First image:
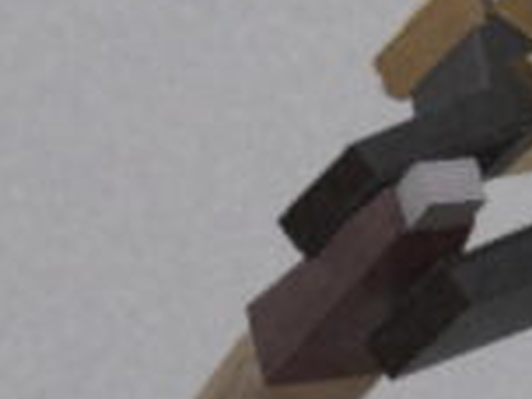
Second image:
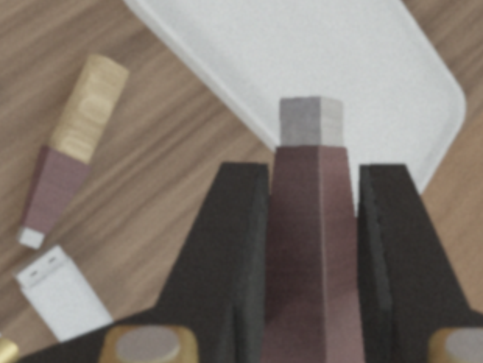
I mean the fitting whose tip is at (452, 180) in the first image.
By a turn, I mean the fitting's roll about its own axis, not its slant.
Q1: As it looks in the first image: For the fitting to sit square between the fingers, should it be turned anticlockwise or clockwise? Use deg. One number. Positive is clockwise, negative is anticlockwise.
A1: -22
